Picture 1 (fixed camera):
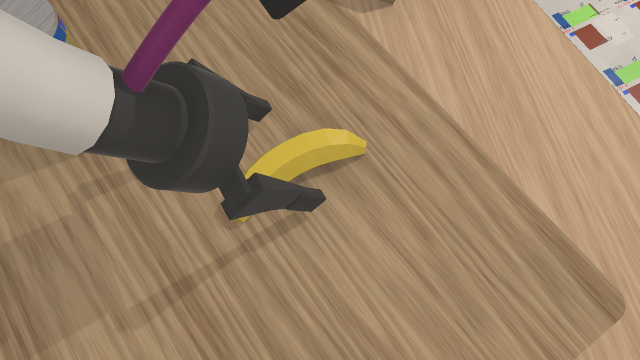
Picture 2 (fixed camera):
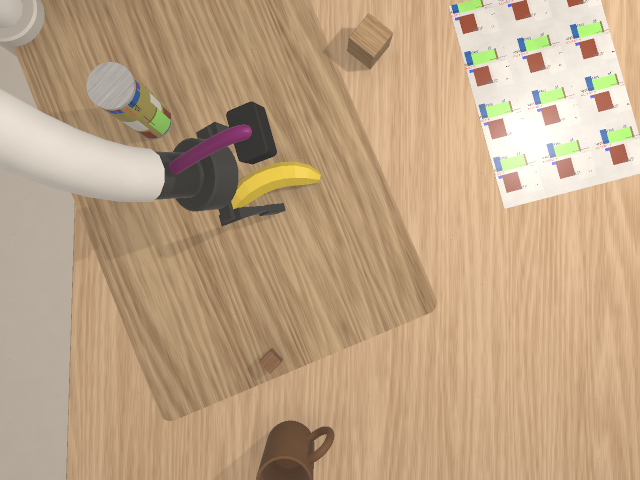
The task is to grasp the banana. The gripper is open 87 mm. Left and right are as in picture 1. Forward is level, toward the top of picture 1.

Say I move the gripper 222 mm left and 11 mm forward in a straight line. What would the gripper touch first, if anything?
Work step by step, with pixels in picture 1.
Path of the gripper's tip: [288, 154] to [32, 143]
Height above the table: 14 mm to 14 mm
After 28 mm, a finger hits the banana at [267, 199].
Answer: The banana
